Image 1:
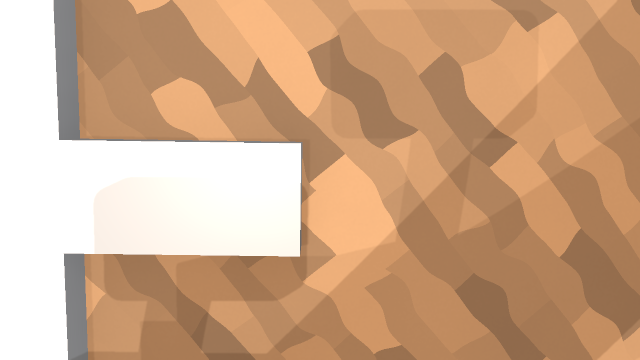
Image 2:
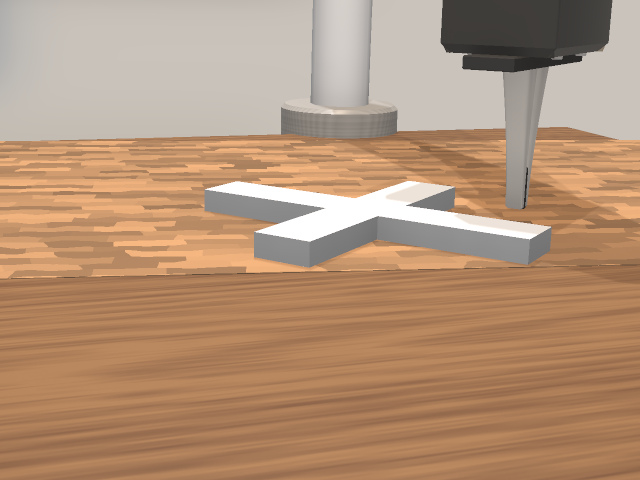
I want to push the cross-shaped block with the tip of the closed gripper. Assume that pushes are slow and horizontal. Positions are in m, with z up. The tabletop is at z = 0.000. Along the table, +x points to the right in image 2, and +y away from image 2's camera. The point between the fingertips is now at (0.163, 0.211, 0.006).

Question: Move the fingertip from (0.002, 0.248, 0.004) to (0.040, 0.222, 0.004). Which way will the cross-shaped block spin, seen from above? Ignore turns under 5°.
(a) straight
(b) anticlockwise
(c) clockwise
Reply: a
